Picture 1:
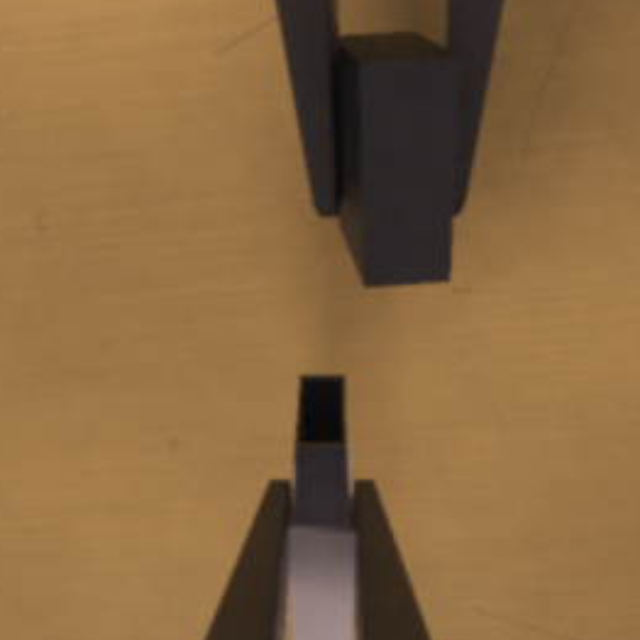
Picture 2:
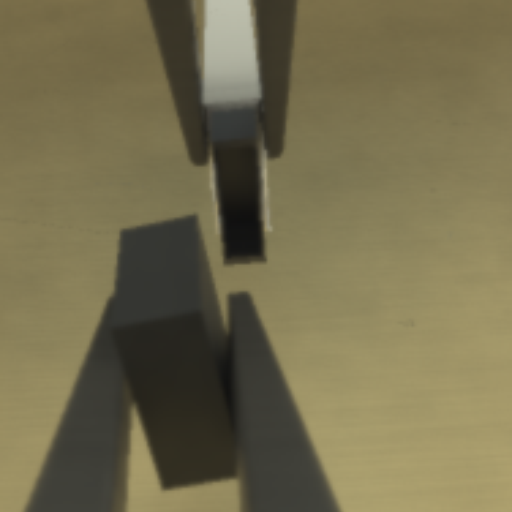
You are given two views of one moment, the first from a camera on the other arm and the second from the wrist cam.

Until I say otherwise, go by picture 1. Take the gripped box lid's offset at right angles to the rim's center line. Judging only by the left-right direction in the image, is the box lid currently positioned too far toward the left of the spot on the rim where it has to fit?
No
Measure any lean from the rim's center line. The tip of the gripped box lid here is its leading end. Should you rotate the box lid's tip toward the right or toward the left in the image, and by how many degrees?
Toward the left, 2°
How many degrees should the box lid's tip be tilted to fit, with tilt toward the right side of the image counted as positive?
-2°
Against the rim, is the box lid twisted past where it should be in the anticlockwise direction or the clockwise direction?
anticlockwise
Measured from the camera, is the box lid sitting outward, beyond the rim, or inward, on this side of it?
Outward
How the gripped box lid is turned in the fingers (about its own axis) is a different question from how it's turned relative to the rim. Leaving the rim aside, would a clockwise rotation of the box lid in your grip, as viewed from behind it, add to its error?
No
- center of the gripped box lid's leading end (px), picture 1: (389, 252)
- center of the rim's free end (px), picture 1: (321, 408)
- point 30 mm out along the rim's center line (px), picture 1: (319, 202)
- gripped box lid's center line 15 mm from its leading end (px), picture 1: (390, 135)
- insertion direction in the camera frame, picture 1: [0.00, 0.82, 0.57]
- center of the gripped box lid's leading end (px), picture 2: (179, 299)
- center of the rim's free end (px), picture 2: (239, 203)
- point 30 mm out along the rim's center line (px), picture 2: (244, 300)
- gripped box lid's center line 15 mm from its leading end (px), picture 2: (180, 358)
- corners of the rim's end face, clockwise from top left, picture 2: (210, 141), (257, 136), (266, 262), (223, 265)
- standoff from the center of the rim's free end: 22 mm
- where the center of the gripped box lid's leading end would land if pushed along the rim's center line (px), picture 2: (183, 228)
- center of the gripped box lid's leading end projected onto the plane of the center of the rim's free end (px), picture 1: (384, 397)
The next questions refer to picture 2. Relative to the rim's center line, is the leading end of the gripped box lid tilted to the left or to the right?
left
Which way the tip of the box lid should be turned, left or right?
It should be turned to the right.
